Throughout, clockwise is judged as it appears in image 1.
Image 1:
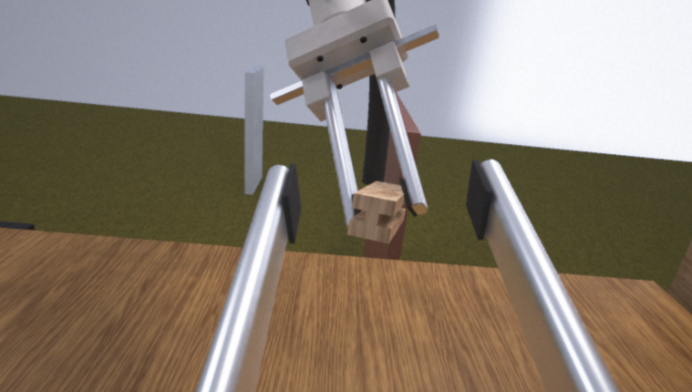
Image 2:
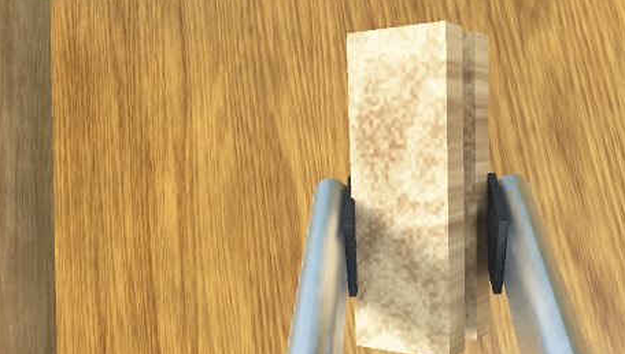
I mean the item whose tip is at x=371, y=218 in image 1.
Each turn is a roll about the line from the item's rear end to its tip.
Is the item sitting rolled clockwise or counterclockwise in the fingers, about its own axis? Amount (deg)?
clockwise, 29°
